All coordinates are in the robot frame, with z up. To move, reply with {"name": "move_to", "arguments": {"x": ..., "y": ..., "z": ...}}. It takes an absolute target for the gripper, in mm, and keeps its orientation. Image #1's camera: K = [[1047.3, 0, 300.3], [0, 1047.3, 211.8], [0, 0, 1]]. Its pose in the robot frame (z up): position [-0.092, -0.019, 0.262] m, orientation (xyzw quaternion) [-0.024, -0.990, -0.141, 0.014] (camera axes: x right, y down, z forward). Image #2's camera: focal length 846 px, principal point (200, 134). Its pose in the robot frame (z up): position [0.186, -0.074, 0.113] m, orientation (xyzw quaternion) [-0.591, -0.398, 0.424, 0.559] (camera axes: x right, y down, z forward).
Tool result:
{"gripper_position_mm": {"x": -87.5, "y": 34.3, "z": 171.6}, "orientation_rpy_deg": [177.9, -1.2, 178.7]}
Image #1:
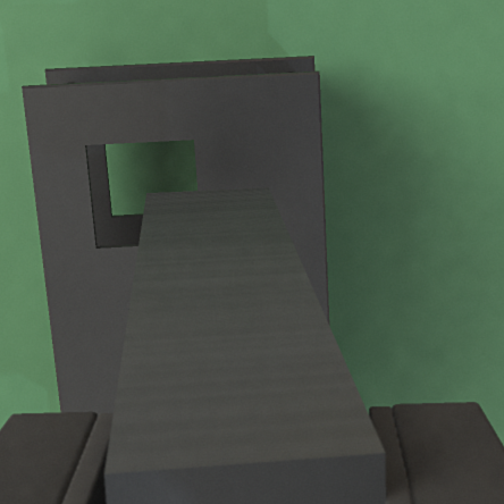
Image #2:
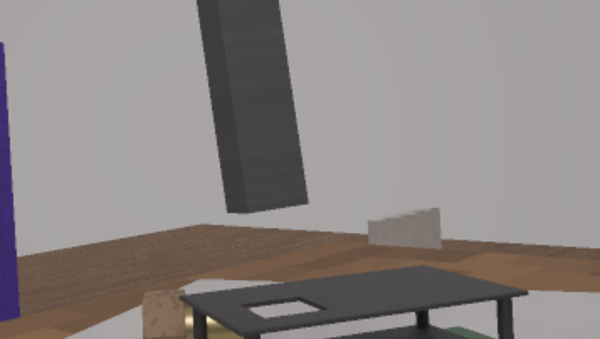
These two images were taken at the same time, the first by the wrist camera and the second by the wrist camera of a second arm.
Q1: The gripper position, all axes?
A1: {"x": -87.5, "y": 34.3, "z": 171.6}
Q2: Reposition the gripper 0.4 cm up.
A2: {"name": "move_to", "arguments": {"x": -87.5, "y": 34.3, "z": 175.6}}
